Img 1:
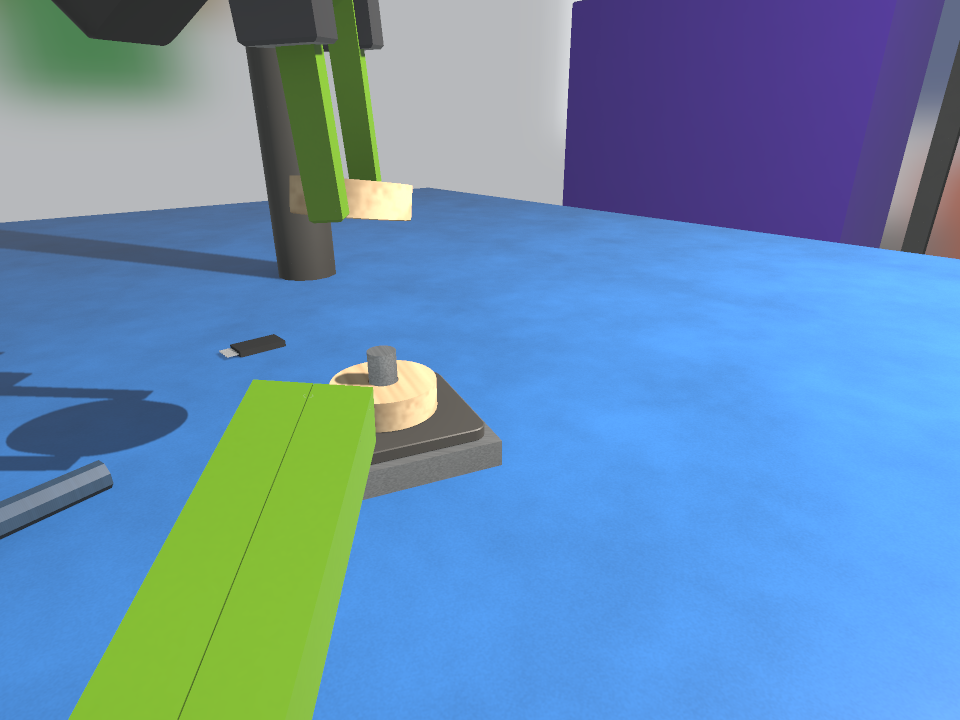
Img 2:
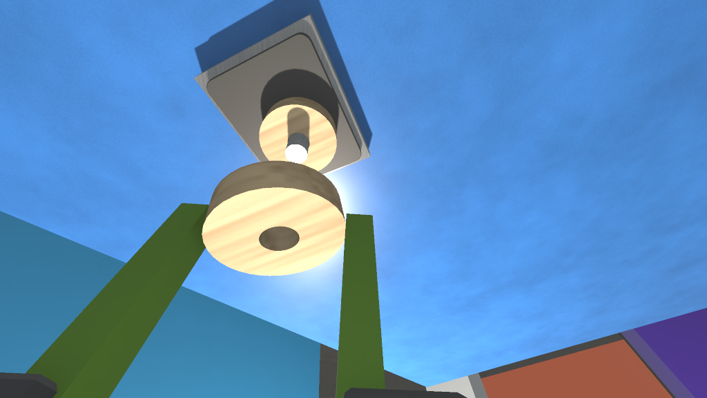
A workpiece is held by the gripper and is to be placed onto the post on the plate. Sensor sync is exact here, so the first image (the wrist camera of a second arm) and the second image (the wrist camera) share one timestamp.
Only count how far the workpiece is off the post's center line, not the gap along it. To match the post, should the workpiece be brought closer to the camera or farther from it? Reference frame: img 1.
Closer

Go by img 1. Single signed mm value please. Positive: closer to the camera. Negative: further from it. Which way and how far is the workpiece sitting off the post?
-1.7

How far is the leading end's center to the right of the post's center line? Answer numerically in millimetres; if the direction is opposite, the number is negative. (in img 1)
-6.1

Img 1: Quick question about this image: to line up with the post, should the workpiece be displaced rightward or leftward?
It should be displaced rightward.

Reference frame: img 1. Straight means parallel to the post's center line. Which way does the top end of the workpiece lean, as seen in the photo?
Right

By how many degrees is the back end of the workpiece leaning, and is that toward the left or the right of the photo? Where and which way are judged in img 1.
6°, toward the right.

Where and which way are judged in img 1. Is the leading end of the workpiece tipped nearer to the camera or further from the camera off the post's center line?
nearer

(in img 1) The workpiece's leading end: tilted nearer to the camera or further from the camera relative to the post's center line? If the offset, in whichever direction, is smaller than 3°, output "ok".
nearer
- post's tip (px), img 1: (381, 350)
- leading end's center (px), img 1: (351, 216)
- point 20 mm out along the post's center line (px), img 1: (377, 296)
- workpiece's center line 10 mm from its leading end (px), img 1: (352, 184)
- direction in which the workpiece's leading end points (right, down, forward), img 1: [-0.07, 0.96, 0.26]
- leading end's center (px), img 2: (279, 210)
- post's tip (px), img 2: (296, 154)
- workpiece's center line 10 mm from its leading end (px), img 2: (279, 235)
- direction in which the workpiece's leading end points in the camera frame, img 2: [-0.19, -0.68, 0.71]
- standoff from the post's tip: 47.1 mm
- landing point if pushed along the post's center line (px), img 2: (295, 142)
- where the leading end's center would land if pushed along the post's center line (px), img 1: (363, 350)
